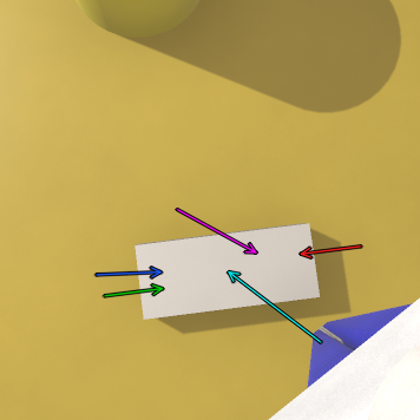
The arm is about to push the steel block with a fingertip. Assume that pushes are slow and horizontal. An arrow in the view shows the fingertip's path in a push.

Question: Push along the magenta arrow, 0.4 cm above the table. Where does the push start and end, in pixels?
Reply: From [177, 209] to [255, 252]

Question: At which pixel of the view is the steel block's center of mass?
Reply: [225, 269]

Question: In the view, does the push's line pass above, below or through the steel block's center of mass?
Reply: Above it

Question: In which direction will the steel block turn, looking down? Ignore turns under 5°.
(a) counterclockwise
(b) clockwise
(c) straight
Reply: b
